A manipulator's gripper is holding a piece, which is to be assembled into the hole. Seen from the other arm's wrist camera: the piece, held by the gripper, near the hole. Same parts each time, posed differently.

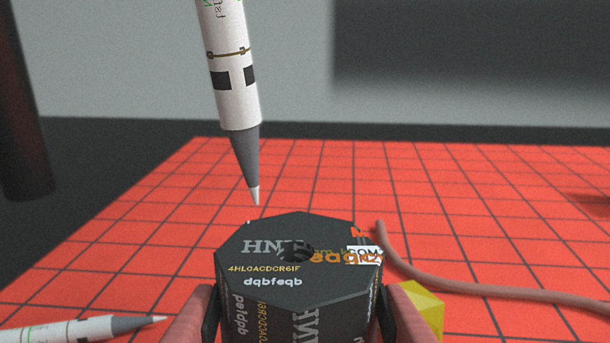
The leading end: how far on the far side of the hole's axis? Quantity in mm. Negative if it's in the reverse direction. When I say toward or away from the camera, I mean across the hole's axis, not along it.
+4
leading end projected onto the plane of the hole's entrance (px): (258, 244)

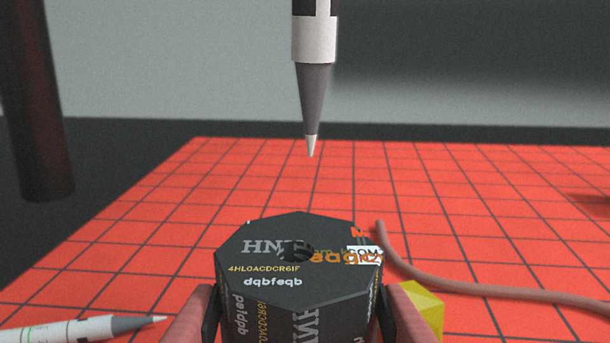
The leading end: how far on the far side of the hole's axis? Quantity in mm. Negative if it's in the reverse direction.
+1
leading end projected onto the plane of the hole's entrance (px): (309, 249)

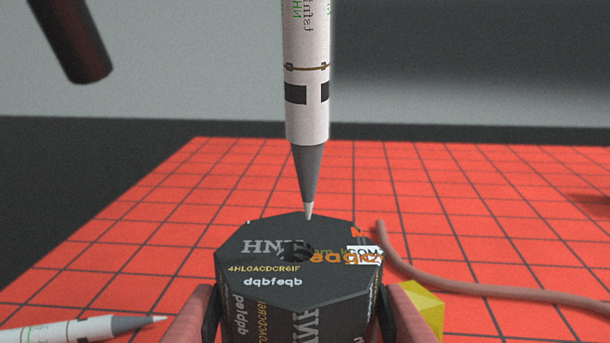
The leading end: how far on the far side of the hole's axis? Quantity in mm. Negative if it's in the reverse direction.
-1
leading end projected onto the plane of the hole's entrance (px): (307, 253)
